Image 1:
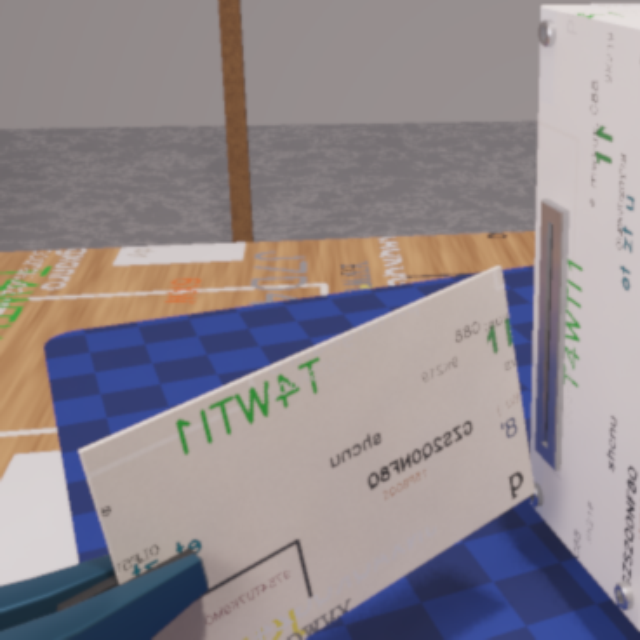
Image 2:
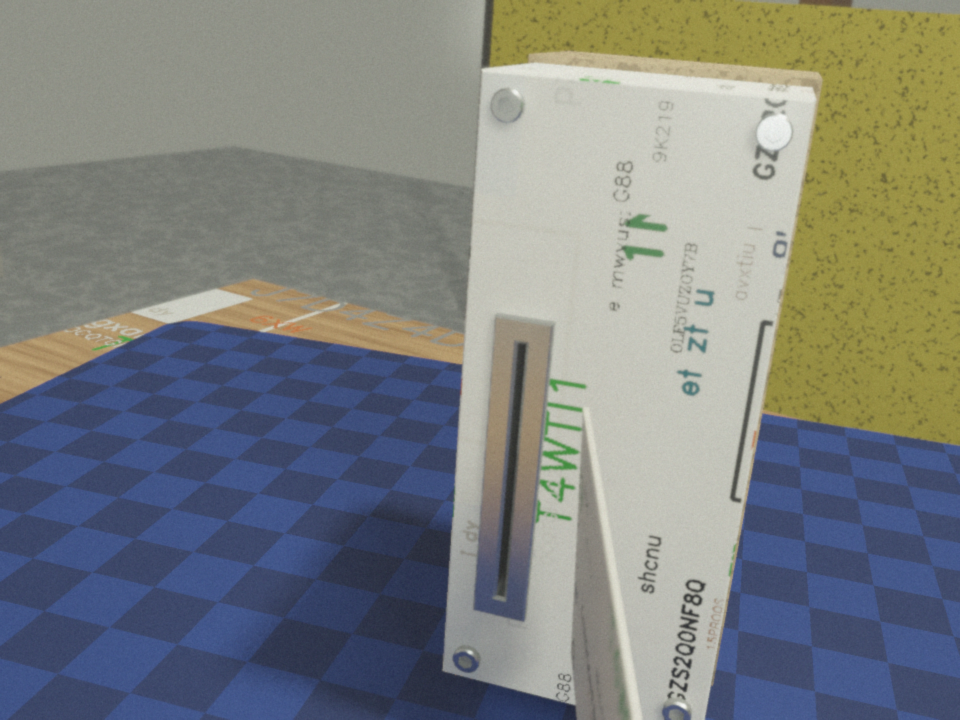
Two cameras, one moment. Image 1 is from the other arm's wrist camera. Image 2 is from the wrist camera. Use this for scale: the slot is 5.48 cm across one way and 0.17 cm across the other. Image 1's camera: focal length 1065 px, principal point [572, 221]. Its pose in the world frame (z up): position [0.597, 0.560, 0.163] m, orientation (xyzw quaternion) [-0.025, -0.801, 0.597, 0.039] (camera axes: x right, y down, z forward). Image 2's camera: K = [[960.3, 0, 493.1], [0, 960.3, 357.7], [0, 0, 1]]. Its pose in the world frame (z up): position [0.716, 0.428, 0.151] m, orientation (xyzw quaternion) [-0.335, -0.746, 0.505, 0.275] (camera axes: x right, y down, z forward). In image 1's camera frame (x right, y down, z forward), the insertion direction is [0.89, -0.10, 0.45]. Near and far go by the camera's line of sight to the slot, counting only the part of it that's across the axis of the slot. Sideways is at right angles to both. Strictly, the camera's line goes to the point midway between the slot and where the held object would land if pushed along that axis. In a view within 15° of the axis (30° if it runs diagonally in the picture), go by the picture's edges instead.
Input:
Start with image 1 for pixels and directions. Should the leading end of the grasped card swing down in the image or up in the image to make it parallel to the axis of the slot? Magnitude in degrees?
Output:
down, 15 degrees

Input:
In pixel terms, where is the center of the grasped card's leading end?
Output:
[517, 382]

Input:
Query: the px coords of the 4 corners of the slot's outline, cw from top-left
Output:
[548, 227], [551, 229], [545, 442], [542, 439]

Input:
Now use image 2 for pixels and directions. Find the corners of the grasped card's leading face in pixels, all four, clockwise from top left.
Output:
[582, 413], [588, 413], [575, 647], [570, 647]

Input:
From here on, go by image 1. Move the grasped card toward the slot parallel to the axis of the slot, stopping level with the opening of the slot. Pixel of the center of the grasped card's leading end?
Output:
[580, 371]

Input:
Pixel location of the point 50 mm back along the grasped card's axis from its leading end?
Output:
[315, 492]

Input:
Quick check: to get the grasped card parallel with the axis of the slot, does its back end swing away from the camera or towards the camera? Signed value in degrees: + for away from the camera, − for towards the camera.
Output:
12

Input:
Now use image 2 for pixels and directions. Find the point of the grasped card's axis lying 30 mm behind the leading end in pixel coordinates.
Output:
[594, 666]

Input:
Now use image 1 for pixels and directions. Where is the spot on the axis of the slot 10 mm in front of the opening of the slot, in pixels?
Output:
[507, 344]

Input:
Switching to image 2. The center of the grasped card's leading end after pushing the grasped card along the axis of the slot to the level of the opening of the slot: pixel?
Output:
[595, 500]

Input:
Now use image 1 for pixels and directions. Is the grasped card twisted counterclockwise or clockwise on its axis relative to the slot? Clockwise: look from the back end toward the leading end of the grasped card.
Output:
counterclockwise

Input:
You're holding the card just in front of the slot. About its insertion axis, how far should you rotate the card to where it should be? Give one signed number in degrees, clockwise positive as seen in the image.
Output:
+3°

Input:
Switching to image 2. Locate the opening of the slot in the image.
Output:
[509, 477]

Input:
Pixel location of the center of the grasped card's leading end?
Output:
[578, 538]

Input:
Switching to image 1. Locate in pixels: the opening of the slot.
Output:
[547, 337]

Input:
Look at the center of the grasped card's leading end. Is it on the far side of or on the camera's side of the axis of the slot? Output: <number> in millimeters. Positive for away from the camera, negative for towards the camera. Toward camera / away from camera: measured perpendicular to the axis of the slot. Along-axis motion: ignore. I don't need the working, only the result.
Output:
-15
